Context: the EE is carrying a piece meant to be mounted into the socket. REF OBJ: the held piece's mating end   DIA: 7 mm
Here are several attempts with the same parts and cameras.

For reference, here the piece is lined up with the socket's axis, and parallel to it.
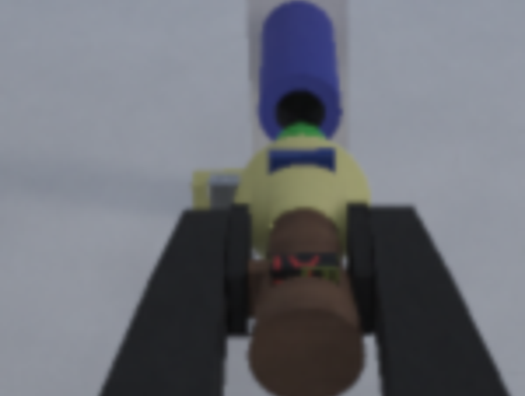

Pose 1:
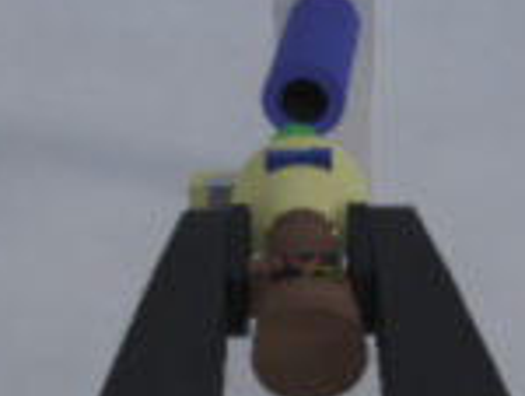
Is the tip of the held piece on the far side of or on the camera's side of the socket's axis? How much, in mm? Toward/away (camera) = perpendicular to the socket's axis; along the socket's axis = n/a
far side, 1.3 mm
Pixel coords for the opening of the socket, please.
(303, 101)

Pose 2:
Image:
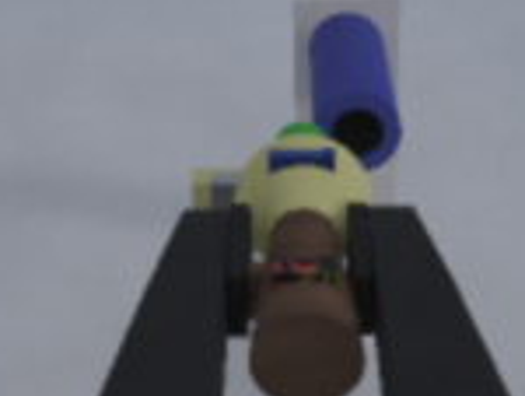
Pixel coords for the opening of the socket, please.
(357, 133)
